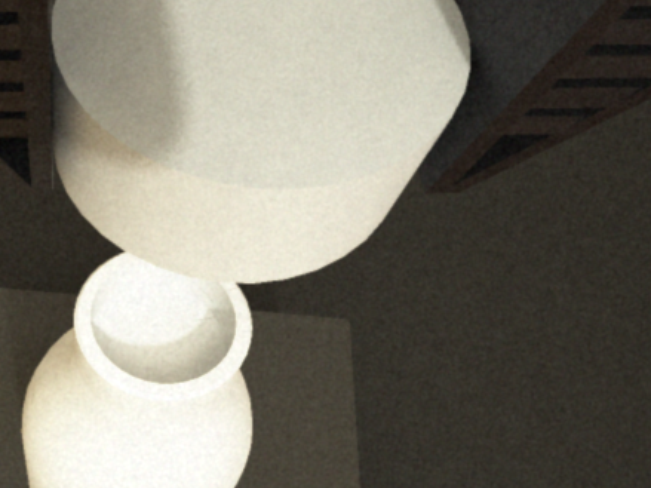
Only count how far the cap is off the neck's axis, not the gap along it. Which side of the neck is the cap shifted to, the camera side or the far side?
The camera side, 4 mm.

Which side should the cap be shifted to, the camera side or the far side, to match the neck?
The far side, 4 mm.

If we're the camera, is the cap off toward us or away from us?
toward us

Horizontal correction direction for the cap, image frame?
left
